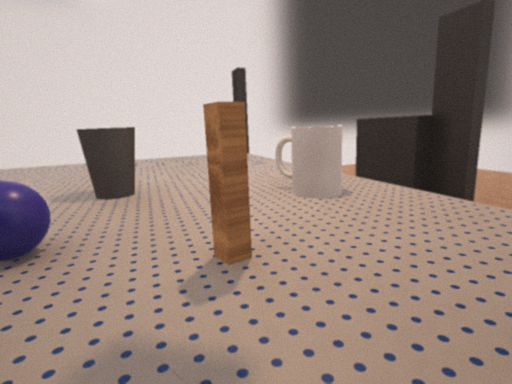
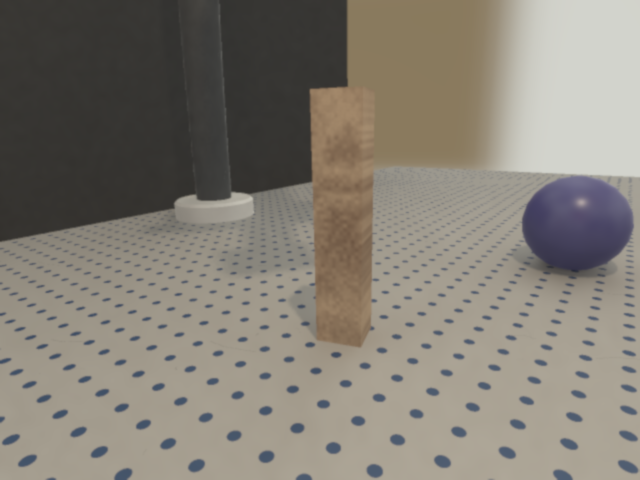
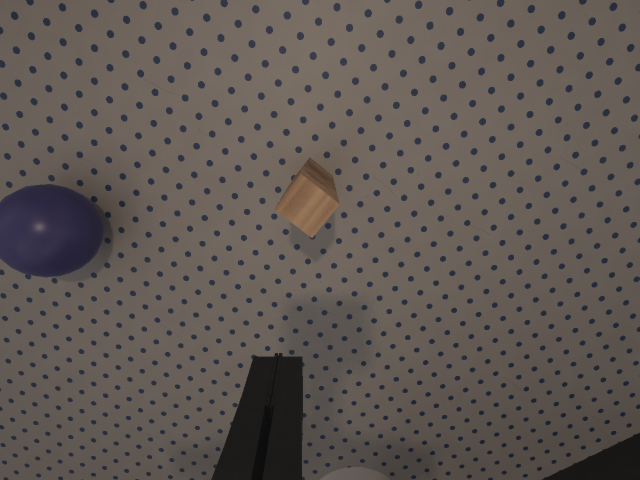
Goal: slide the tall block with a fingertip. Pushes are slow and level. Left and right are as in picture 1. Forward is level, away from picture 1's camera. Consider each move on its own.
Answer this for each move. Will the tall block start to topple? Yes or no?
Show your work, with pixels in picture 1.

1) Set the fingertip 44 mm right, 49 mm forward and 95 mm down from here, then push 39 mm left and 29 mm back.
Center of mass: (228, 183)
Path: (271, 118) to (215, 120)
The push is 101 mm up, and the edge of the base is 10 mm past the center of mass.
Tipping takes table friction over about 0.1, and most tables have more.
Answer: Yes

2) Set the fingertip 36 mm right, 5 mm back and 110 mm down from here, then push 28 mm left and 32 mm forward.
Center of mass: (228, 183)
Path: (263, 142) to (223, 141)
The push is 86 mm up, and the edge of the base is 11 mm past the center of mass.
Tipping takes table friction over about 0.1, and most tables have more.
Answer: Yes
